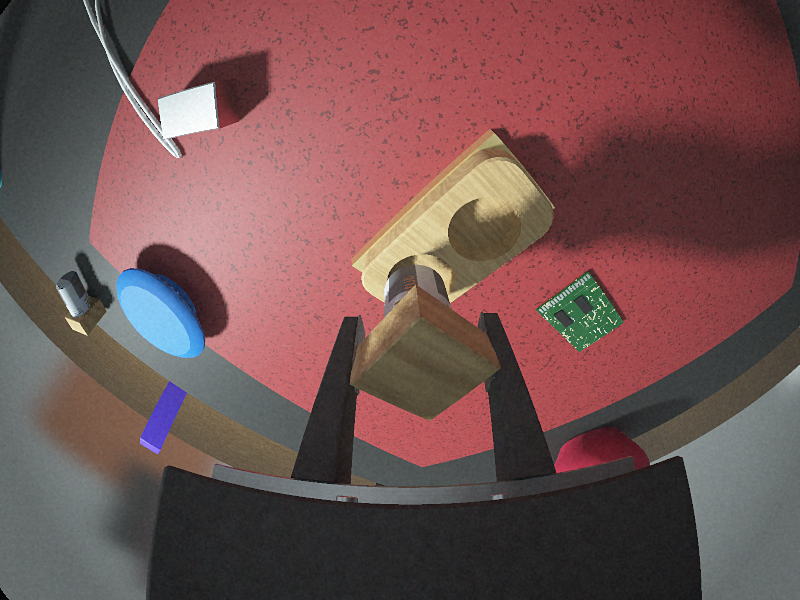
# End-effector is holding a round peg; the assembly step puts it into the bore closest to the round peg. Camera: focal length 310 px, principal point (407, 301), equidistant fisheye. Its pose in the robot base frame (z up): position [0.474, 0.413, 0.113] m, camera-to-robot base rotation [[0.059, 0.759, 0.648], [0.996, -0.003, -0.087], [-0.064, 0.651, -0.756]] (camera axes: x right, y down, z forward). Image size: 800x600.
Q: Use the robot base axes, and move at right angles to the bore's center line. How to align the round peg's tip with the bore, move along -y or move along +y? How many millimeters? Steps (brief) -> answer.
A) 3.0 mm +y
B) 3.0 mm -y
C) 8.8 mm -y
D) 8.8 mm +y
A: Move right ≈ 3.0 mm, along [0.00, 1.00, -0.07]
Move to the far side ≈ 0.3 mm, along [1.00, 0.00, -0.07]
y: 3.0 × 1.0 + 0.3 × 0.0 = 3.0 mm
So: A

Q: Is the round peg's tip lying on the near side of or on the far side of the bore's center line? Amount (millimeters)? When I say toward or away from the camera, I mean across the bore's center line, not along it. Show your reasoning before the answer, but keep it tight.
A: Tip at (414, 289), bore at (421, 282)
Gap along the axis ≈ 4.9 mm
Pushed straight in, it lands at (414, 281)
Its miss has a component of 0.6 px to the near side
Scale that way ≈ 1.73 px/mm
Offset = 0.6 / 1.73 = 0.3 mm
So: 0.3 mm to the near side

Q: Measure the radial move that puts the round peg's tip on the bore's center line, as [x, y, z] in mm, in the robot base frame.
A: [0.3, 2.9, -0.2]

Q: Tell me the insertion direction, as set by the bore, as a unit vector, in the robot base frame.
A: [-0.07, -0.07, -1.00]

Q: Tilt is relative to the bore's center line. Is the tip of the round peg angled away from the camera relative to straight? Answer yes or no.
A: yes

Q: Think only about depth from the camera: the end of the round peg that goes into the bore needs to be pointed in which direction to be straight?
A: Toward the camera

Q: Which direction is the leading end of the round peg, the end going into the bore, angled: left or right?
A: left

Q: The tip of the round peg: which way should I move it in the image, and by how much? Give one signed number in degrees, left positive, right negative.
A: -3°
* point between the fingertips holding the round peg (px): (420, 322)
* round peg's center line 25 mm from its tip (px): (419, 325)
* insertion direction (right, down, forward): [-0.01, -0.70, 0.71]
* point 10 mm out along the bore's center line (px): (422, 297)
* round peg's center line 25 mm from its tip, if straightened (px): (416, 334)
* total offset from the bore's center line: 3.0 mm
